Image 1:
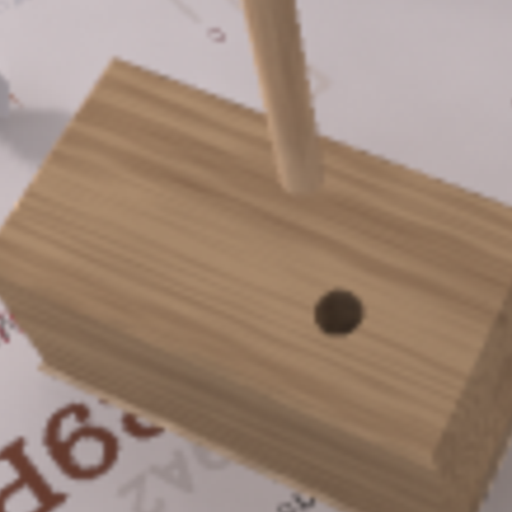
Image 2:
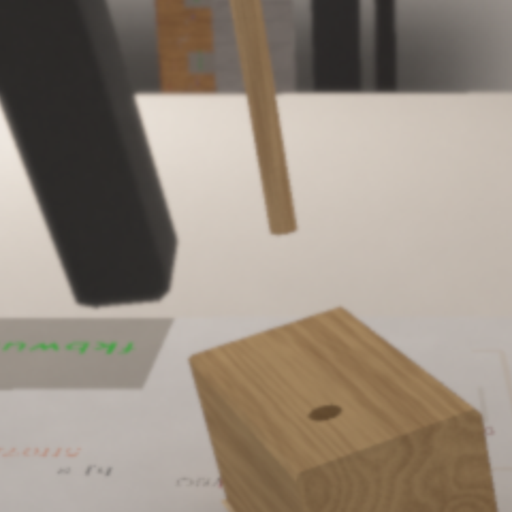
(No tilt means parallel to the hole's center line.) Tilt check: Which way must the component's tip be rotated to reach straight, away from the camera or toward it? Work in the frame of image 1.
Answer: The tip must be rotated 2.2° away from the camera.
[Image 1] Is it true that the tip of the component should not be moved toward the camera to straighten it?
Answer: Yes
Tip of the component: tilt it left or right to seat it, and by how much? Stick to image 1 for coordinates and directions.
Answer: Right by 2.3°
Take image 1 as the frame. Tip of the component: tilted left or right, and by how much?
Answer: Left by 2.3°
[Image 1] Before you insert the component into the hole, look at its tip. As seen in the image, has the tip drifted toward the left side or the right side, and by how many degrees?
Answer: The left side, 2.3 degrees
